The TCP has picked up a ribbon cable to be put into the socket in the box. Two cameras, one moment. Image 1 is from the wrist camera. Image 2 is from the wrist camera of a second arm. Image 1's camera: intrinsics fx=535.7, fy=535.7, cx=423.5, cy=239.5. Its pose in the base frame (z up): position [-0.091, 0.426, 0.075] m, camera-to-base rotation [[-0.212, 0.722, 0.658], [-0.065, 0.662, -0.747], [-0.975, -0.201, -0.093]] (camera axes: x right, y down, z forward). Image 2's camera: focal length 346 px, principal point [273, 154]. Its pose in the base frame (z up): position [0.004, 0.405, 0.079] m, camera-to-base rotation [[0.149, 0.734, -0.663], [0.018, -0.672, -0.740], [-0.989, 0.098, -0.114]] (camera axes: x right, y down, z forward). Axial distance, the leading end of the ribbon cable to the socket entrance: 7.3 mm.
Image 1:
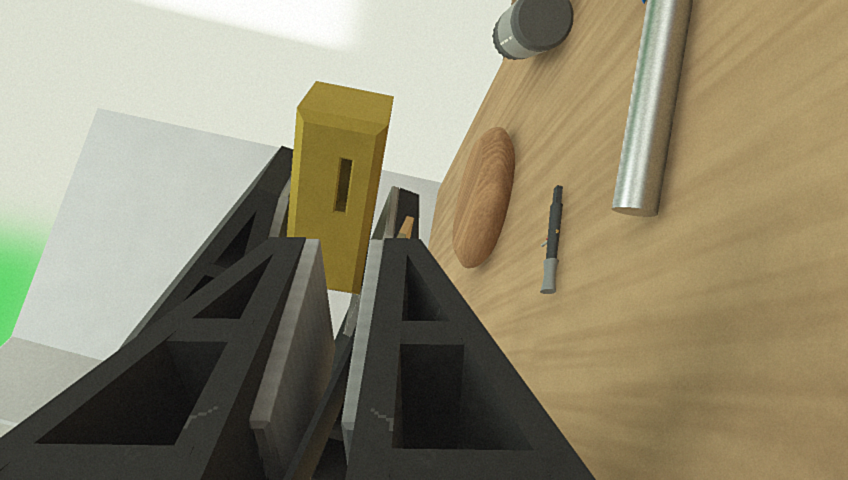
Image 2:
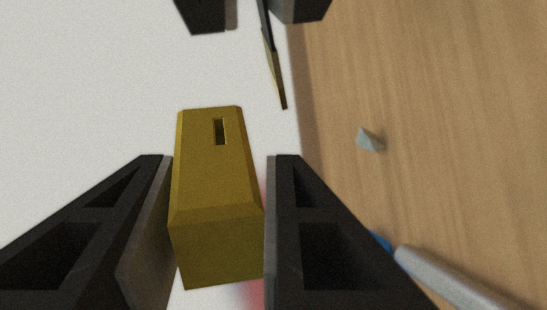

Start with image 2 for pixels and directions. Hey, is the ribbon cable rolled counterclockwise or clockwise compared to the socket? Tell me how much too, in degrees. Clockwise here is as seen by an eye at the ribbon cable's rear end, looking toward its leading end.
counterclockwise, 1°
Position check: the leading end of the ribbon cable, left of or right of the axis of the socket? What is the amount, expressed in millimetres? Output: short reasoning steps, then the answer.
Leading end at [279, 95], socket at [219, 130]
Gap along the axis ≈ 7.3 mm
Pushed straight in, it lands at [279, 133]
Its miss has a component of 59.7 px right
Scale that way ≈ 5.66 px/mm
Offset = 59.7 / 5.66 = 10.5 mm
So: right, 10.5 mm
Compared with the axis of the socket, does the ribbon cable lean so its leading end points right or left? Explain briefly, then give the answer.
Leading end at [279, 95]
10 mm back along its center line: [268, 38]
If it were straight, that would be at [280, 33]
The difference has a component of 12.8 px left
At about 6.9 px/mm, that's 12.8 / 6.9 = 1.9 mm
Its rear end leans asin(1.9 / 10) = 11° that way, so its leading end points right
So: right
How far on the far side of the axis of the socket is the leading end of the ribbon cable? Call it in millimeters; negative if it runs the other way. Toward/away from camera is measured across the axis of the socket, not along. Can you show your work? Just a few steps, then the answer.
Image 2: leading end at [279, 95], socket at [219, 130]
Image 1: leading end at [406, 240], socket at [343, 186]
Let g be the gap along the axis, d the offset away from image 2's camera, and s the offset to the right in image 2
s ≈ 10.6 mm
In image 2 it looks 4.7 mm out along the axis: 0.85 g + 0.53 d - 0.05 s = 4.7
In image 1 it looks 4.2 mm out along the axis: 0.45 g - 0.89 d - 0.07 s = 4.2
Solving: g = 7.3 mm, d = -1.9 mm
So: -1.9
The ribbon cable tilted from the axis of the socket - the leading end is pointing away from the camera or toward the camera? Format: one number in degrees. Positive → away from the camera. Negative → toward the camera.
8
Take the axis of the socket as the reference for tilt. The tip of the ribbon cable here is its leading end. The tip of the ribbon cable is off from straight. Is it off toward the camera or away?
away
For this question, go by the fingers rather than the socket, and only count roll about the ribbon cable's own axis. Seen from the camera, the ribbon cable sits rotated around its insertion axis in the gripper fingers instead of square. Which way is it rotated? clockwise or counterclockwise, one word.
clockwise
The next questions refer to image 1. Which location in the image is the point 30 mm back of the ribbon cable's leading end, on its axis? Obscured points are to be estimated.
[326, 415]
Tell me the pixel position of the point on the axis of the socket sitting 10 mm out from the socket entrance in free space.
[332, 218]
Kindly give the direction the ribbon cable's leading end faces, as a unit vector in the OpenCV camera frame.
[0.23, -0.57, 0.79]
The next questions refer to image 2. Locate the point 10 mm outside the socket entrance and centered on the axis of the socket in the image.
[213, 77]
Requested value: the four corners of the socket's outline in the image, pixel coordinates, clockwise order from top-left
[213, 118], [222, 117], [225, 143], [215, 144]
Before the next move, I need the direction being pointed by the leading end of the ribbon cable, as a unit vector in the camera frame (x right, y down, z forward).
[0.17, 0.69, 0.71]
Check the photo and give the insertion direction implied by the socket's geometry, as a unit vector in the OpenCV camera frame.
[0.00, 0.80, 0.60]
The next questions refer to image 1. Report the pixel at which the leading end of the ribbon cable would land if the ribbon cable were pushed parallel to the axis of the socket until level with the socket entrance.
[408, 215]
